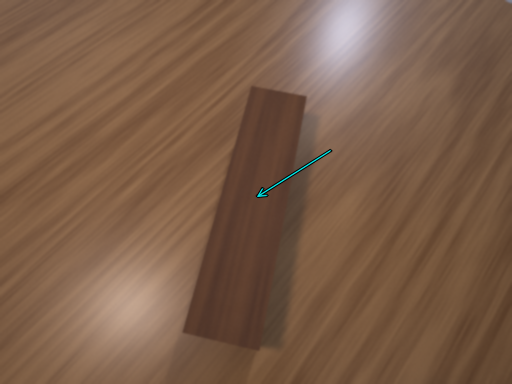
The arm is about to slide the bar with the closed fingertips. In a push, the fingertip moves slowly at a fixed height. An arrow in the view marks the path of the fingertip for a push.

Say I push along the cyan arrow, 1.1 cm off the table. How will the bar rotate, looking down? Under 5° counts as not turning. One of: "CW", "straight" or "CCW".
CCW
